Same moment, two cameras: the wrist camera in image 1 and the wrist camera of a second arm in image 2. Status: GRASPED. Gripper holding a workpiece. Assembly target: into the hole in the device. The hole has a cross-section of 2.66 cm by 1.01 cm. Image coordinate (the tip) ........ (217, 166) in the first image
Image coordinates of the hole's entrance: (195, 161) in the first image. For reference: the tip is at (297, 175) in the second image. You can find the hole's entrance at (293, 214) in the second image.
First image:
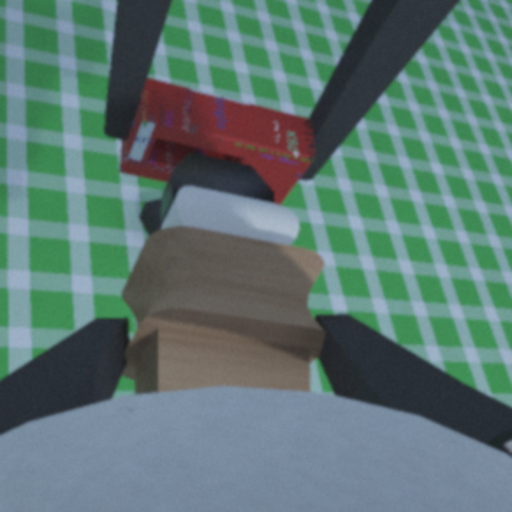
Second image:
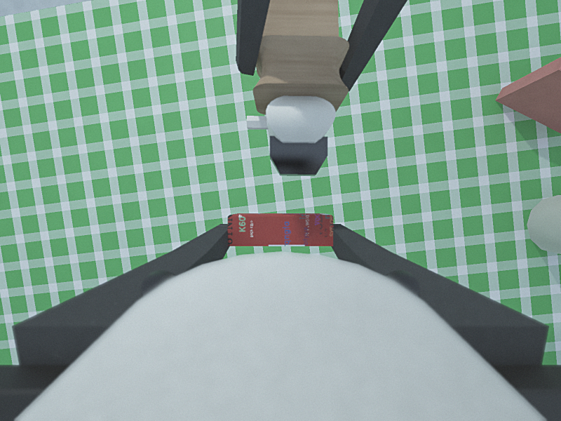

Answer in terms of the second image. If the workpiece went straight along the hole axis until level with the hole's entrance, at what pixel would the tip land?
(297, 215)

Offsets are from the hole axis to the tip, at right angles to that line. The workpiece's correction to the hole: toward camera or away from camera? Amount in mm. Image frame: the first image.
Away from camera, 20.2 mm.

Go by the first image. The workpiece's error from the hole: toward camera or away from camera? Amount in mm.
Toward camera, 20.2 mm.

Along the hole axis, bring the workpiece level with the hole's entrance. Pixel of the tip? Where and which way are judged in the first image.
(215, 111)

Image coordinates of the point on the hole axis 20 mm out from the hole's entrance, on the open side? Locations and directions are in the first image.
(195, 216)

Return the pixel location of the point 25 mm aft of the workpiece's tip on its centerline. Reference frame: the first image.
(218, 248)

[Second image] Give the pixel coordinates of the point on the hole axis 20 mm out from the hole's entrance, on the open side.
(293, 177)

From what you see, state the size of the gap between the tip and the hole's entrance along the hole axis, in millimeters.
18.9

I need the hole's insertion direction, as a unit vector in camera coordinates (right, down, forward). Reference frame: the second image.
[0.00, 1.00, 0.02]

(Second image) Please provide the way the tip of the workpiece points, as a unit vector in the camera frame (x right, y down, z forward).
[-0.01, 1.00, 0.01]

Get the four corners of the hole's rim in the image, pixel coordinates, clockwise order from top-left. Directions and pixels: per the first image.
(156, 140), (243, 159), (231, 180), (147, 162)

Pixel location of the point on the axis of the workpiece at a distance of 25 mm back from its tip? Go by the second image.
(298, 122)

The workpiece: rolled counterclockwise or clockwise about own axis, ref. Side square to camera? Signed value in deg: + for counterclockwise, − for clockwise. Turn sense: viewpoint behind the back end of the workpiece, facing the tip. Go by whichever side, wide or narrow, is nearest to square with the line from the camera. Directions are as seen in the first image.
-20

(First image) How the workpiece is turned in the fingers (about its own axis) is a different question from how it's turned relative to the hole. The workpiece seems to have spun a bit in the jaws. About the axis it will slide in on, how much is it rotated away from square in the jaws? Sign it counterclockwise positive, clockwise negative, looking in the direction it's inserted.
-20°

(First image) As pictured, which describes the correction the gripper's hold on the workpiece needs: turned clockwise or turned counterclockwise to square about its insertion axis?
It needs to be turned counterclockwise.

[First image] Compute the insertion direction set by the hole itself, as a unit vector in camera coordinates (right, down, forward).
[-0.02, -0.88, 0.48]
